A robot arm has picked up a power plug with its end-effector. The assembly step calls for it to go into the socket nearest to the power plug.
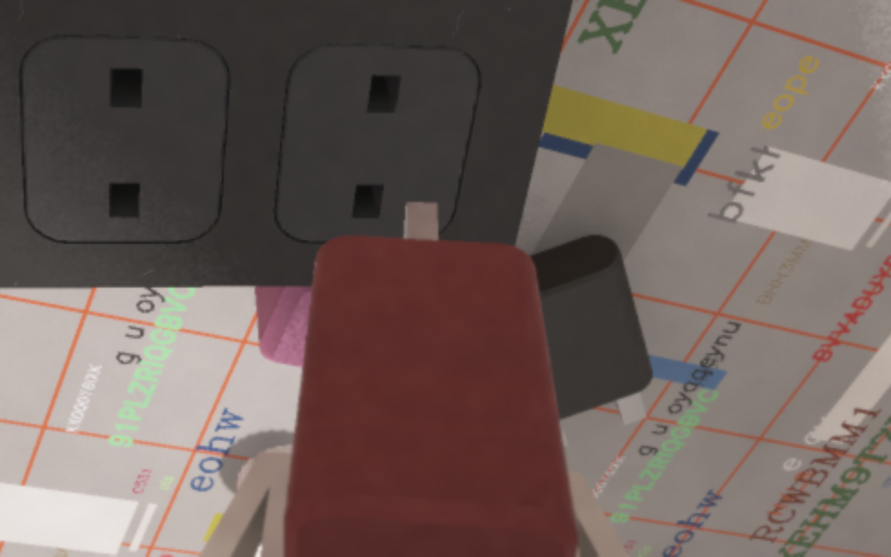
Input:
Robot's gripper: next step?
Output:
Tilt the power plug's rear end 11° to the right and 3° away from the viewer, pivoting on its tip. Roll it 5° clockwise, as seen from its rear end. Move the power plug 3.3 mm away from the viewer. Then guide it straight in.
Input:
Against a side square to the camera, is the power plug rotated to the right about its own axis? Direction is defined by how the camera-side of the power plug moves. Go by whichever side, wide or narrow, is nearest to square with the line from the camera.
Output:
Yes
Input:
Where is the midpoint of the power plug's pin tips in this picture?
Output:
(415,283)
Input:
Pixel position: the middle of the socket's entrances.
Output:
(375,149)
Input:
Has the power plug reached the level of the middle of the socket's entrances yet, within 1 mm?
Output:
No
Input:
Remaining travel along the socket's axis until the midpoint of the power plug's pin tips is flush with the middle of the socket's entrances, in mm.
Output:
36.2 mm
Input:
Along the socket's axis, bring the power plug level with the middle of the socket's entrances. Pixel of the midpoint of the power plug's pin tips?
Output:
(372,133)
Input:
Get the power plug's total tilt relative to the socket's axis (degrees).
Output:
11°
